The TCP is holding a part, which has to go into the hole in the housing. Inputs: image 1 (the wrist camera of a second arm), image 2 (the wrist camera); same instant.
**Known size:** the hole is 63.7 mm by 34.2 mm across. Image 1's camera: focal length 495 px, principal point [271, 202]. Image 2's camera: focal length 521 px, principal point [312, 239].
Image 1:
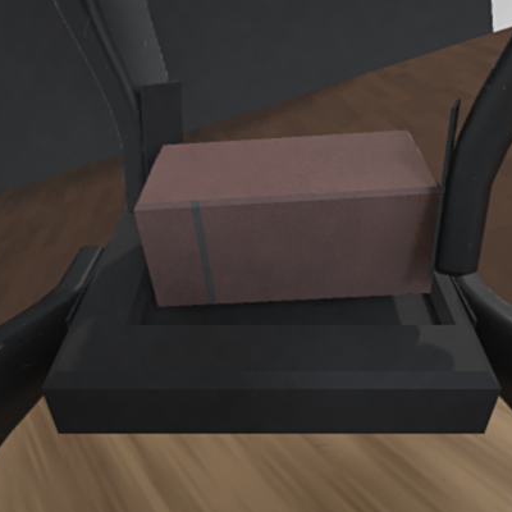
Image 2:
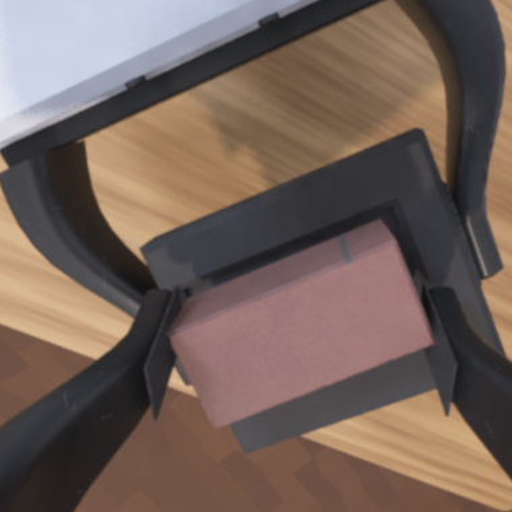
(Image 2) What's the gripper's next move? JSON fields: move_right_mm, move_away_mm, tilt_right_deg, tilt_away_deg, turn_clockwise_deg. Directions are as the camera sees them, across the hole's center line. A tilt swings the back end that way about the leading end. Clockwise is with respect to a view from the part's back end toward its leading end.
{"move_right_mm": 1.9, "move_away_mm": 2.1, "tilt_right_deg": -3, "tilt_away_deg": 2, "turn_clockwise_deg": 0}

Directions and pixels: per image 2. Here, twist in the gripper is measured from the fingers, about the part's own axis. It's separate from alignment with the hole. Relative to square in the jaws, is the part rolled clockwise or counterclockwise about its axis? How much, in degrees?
23° counterclockwise
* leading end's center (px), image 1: [291, 262]
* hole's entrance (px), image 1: [288, 265]
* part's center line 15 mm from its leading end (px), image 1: [287, 207]
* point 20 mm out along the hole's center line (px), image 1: [289, 193]
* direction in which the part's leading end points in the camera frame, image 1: [0.07, 0.85, 0.53]
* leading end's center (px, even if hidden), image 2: [302, 301]
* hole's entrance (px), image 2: [308, 305]
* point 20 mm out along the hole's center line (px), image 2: [303, 335]
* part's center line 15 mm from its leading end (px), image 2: [301, 322]
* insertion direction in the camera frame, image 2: [0.05, -0.25, 0.97]
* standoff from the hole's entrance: 3.1 mm
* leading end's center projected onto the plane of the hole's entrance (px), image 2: [302, 297]
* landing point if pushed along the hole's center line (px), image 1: [290, 273]

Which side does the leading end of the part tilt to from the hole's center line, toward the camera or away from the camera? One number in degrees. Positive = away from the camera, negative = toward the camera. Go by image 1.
0
